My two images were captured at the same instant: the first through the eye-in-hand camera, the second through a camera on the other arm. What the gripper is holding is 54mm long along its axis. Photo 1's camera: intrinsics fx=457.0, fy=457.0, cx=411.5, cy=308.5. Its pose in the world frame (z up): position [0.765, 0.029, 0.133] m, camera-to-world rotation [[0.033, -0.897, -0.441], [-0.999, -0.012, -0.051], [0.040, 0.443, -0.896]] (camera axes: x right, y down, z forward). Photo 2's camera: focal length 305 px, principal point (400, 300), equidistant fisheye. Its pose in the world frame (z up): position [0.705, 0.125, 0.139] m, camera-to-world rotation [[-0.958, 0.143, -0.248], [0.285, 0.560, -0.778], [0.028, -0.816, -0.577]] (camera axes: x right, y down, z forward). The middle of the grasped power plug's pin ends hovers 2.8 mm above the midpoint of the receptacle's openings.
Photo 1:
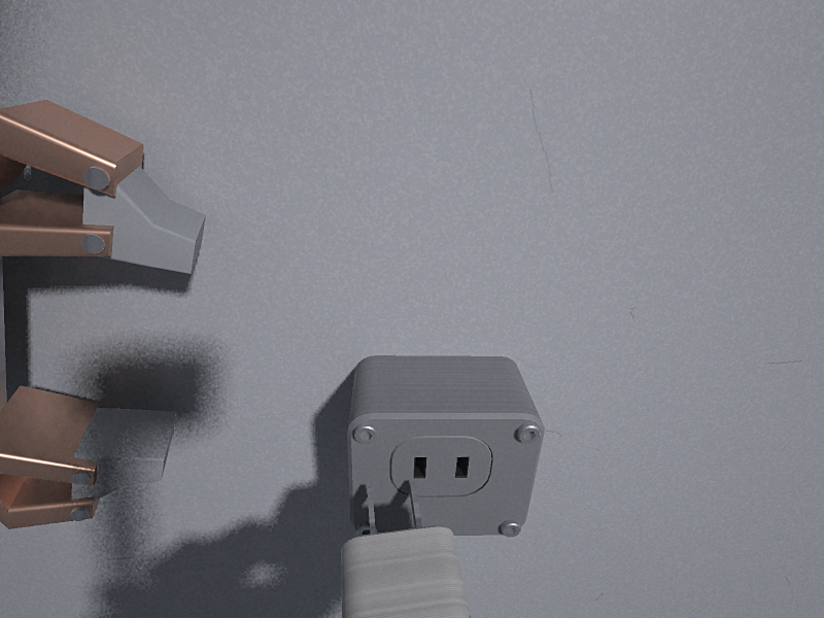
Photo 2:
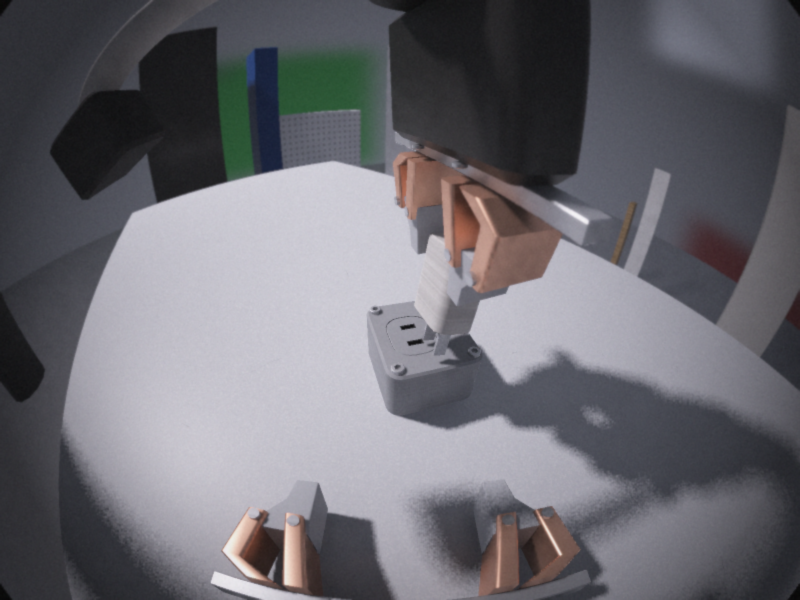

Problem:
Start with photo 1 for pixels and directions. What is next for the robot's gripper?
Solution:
Tilt the grasped power plug's rear end 5° to the left and 11° nearer to the camera, pivoting on its tip. Move the grasped power plug 15 mm to the right and 5 mm nearer to the camera. Then push it straight in.
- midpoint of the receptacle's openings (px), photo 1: (441, 467)
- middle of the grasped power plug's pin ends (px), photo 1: (391, 490)
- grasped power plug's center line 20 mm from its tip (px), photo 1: (399, 559)
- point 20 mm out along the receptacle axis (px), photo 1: (448, 525)
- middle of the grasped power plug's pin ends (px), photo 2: (432, 347)
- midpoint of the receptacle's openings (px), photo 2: (411, 334)
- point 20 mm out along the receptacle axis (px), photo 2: (413, 303)
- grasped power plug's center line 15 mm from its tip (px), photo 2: (440, 321)
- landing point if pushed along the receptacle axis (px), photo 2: (432, 351)
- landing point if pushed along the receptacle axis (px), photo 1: (391, 482)
